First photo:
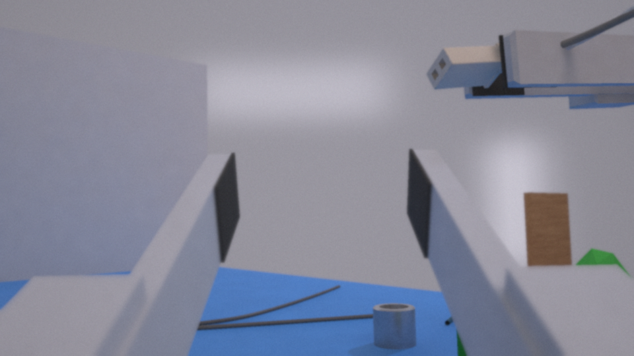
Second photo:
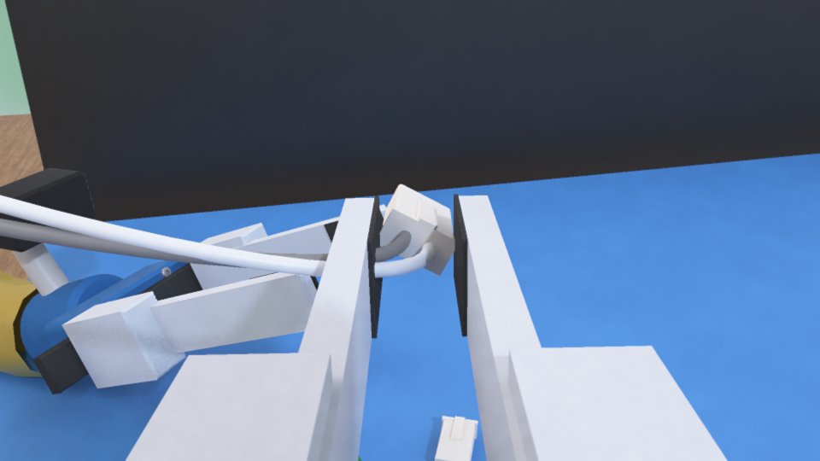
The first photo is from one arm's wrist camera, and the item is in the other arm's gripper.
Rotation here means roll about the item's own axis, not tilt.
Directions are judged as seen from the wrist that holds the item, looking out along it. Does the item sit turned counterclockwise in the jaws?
No

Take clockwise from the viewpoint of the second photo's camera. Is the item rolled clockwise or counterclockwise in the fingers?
Clockwise

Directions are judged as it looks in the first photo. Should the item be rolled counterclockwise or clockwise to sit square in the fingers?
Clockwise

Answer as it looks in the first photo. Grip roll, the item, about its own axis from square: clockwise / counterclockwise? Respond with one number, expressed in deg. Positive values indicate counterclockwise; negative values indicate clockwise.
29

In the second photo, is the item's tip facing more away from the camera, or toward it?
Away
